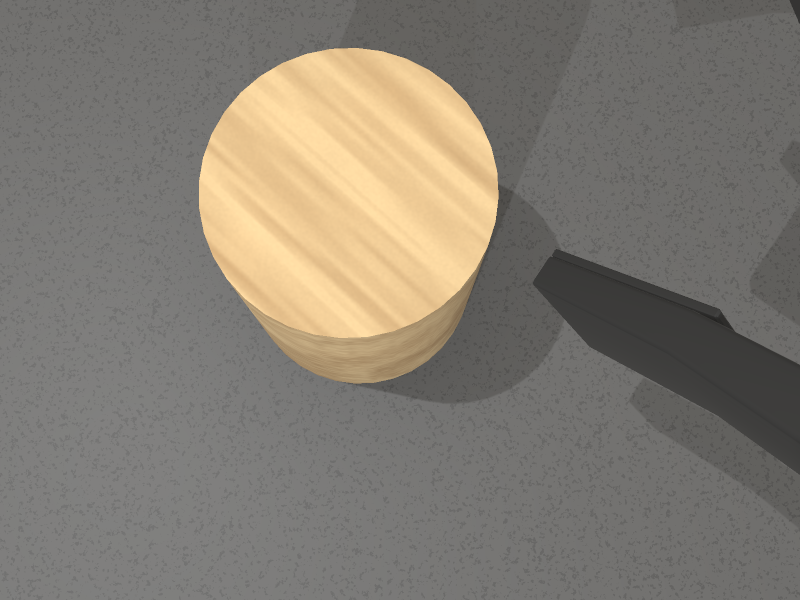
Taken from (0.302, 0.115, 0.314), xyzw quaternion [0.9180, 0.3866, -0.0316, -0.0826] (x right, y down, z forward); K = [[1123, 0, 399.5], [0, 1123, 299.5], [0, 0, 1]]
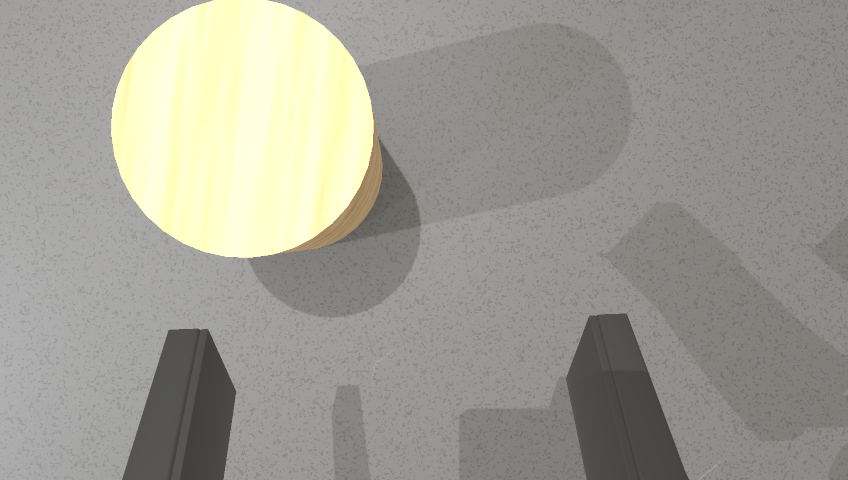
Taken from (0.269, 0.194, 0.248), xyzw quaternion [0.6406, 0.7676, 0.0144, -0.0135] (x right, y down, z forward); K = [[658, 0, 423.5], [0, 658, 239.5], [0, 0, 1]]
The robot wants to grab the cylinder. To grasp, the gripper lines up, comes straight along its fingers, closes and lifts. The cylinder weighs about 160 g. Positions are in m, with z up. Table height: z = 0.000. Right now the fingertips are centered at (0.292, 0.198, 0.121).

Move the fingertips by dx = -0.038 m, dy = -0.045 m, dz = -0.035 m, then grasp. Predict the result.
It's held firmly, and lifts cleanly.

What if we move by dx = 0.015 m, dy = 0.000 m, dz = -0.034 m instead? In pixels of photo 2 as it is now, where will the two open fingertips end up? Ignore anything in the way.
(251, 394) and (529, 383)

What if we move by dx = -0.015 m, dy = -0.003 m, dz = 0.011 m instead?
(207, 284) and (594, 271)

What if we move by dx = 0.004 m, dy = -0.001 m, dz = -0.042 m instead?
(262, 346) and (527, 336)

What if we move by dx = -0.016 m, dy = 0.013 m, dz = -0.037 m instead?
(325, 277) and (596, 268)

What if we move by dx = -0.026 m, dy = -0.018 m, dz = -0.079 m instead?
(247, 220) and (466, 214)

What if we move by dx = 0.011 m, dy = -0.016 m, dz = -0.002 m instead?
(135, 403) and (485, 389)
